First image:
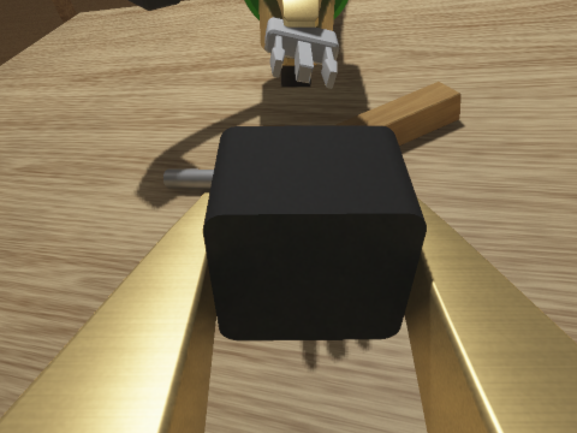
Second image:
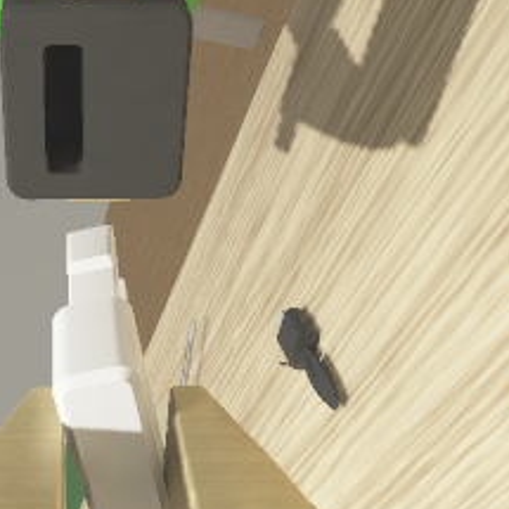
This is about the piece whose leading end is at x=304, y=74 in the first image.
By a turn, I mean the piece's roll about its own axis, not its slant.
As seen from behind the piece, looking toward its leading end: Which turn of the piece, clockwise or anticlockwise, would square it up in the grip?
clockwise
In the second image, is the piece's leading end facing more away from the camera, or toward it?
away
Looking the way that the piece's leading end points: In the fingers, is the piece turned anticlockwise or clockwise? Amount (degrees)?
13° anticlockwise
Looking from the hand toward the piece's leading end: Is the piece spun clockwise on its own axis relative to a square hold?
no
